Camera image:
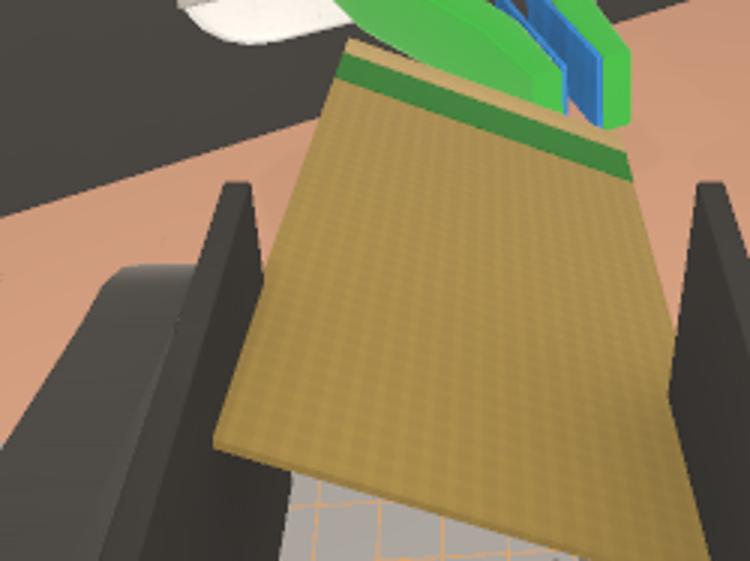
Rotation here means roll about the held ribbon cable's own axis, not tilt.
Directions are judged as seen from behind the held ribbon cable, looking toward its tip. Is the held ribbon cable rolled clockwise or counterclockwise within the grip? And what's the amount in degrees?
20.6 degrees clockwise
